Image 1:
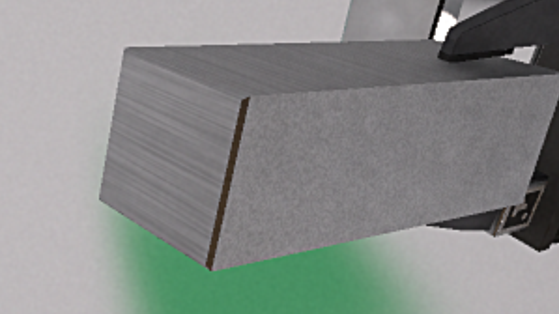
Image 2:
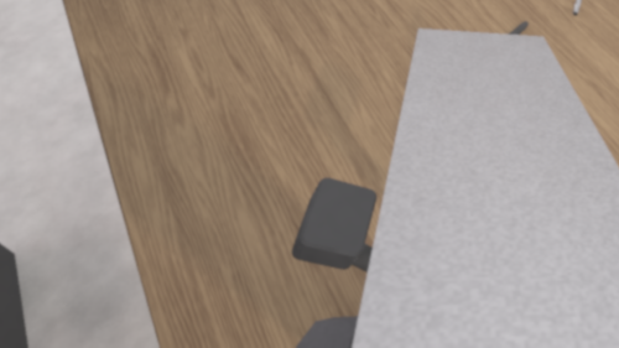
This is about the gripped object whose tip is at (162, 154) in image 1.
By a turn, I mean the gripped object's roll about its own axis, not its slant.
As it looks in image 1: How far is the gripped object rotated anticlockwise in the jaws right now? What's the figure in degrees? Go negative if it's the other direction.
6
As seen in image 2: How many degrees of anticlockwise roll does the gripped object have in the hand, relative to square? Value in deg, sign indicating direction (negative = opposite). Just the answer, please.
-6
